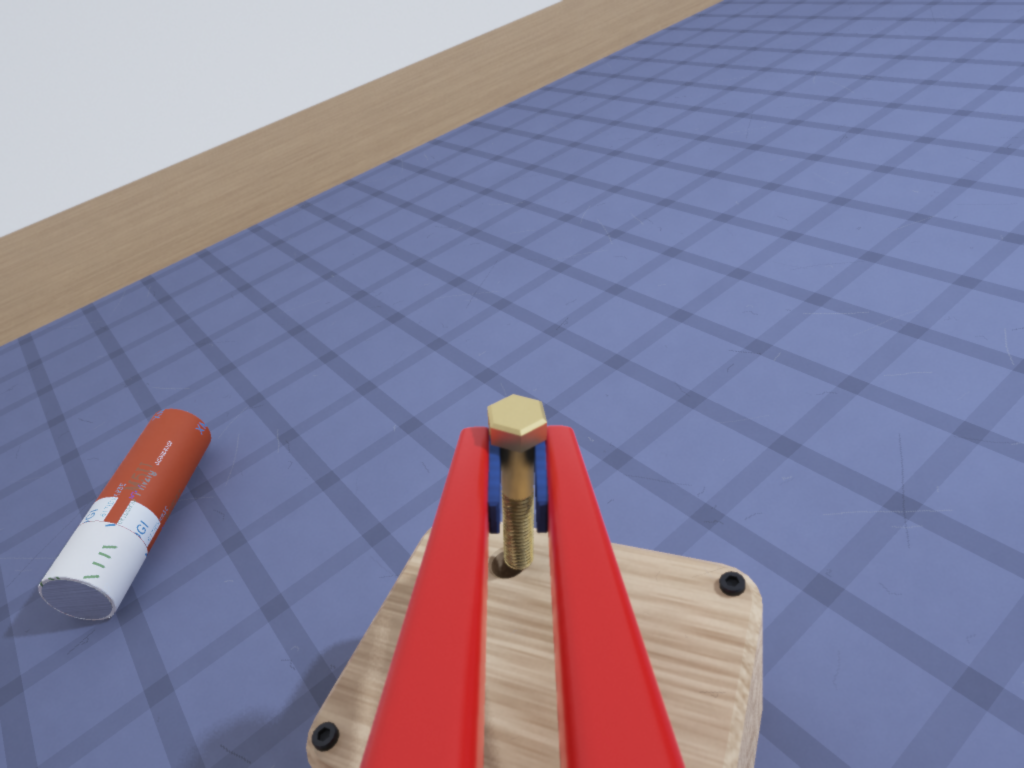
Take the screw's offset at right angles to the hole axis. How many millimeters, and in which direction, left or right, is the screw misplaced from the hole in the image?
2 mm, right

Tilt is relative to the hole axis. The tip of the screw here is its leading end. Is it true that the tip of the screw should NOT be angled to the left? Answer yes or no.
yes

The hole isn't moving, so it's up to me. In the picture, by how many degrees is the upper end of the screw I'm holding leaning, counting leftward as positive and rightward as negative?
-11°
